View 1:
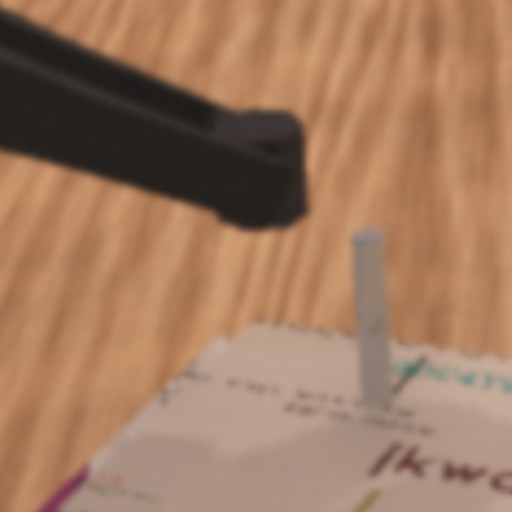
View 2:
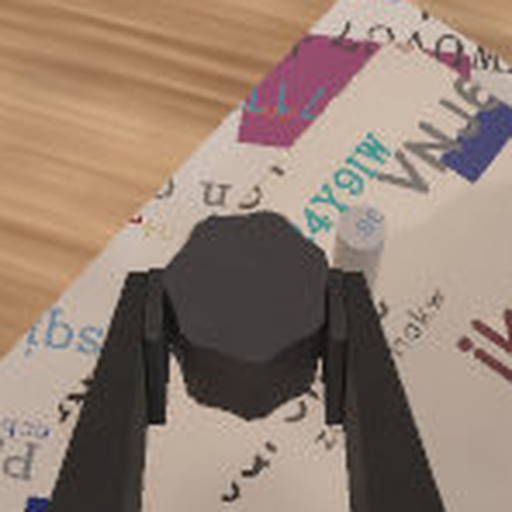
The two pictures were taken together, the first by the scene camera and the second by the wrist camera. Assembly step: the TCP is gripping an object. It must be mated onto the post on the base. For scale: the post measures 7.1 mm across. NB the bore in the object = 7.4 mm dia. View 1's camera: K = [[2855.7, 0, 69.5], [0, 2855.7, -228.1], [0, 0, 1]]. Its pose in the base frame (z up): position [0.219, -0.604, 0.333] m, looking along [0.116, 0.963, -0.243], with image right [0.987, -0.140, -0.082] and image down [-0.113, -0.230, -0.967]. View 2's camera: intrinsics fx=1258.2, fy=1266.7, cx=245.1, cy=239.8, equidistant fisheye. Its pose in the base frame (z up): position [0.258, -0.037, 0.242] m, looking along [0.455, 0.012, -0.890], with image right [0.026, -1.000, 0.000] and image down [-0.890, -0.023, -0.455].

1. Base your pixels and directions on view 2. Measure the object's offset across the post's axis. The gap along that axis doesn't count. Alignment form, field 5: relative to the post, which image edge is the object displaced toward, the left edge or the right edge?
Left edge
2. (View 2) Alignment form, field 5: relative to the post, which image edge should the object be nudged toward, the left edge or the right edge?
Right edge
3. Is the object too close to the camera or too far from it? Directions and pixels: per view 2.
Too close
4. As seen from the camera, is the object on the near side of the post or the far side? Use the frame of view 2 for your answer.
near
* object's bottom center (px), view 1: [263, 214]
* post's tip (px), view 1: [367, 234]
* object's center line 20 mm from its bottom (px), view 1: [257, 128]
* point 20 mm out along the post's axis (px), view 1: [361, 146]
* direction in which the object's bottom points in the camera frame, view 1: [0.08, 0.97, 0.25]
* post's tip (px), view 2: [362, 227]
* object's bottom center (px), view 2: [246, 349]
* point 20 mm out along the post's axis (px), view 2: [375, 154]
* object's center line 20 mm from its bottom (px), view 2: [247, 285]
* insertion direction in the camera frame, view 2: [0.00, 0.46, 0.89]
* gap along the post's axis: 0.9 mm
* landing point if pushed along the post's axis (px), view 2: [246, 352]
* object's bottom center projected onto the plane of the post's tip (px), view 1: [263, 218]
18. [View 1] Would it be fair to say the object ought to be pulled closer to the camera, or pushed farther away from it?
pulled
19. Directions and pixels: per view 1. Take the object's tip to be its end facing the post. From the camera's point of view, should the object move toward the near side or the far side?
Toward the near side.
